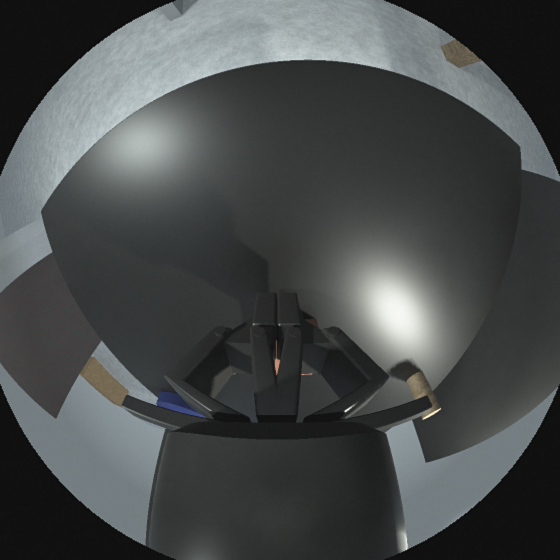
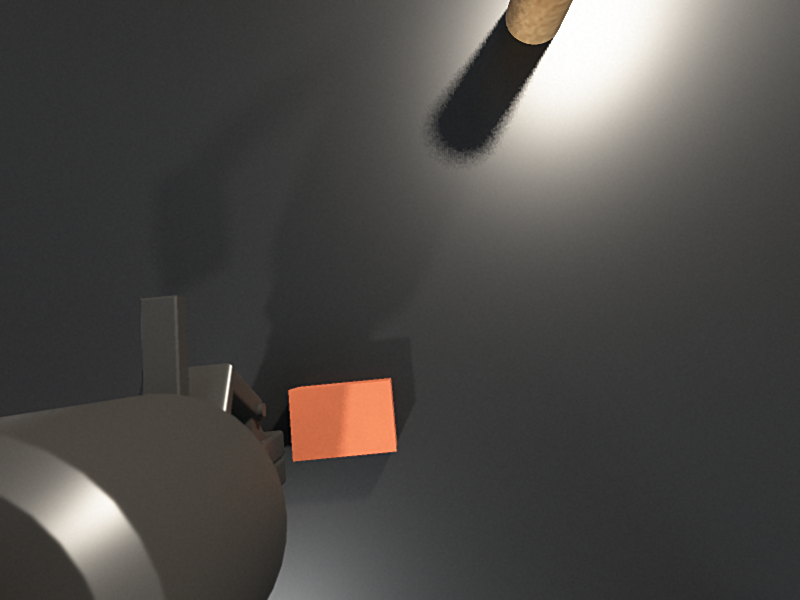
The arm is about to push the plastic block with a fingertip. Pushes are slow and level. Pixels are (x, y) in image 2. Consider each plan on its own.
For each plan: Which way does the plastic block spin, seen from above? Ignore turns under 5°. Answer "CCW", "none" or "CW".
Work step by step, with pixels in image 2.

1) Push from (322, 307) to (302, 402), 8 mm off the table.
Center of mass: (344, 417)
Looking along the push, its line passes 19 mm right of the center of mass.
Pushing on the right turns it counterclockwise.
Answer: CCW

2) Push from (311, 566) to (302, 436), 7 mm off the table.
Center of mass: (344, 417)
Looking along the push, its line passes 18 mm left of the center of mass.
Pushing on the left turns it clockwise.
Answer: CW

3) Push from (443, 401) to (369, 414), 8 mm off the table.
Center of mass: (344, 417)
Looking along the push, its line passes 1 mm left of the center of mass.
That leaves almost no lever to turn it.
Answer: none

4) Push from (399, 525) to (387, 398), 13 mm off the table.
Center of mass: (344, 417)
Looking along the push, its line passes 18 mm right of the center of mass.
Pushing on the right turns it counterclockwise.
Answer: CCW

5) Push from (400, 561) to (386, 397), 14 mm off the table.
Center of mass: (344, 417)
Looking along the push, its line passes 18 mm right of the center of mass.
Pushing on the right turns it counterclockwise.
Answer: CCW
